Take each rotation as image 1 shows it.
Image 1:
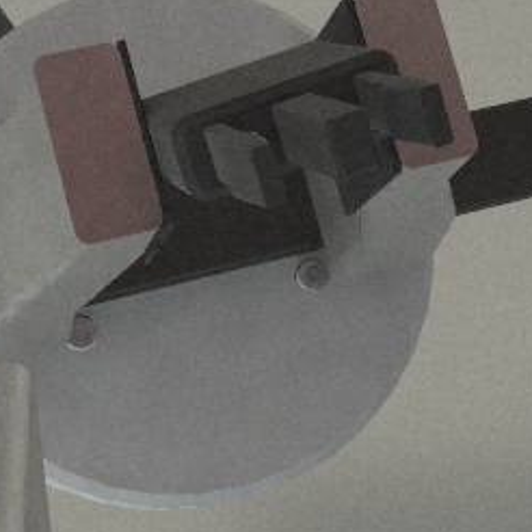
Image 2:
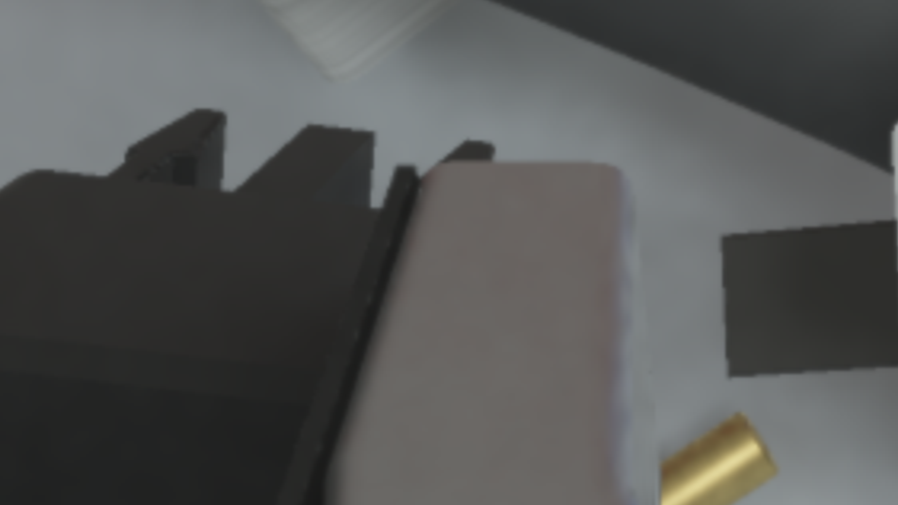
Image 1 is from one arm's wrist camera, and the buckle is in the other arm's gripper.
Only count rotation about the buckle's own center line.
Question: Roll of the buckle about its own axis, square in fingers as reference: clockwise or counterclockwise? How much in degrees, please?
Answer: counterclockwise, 7°
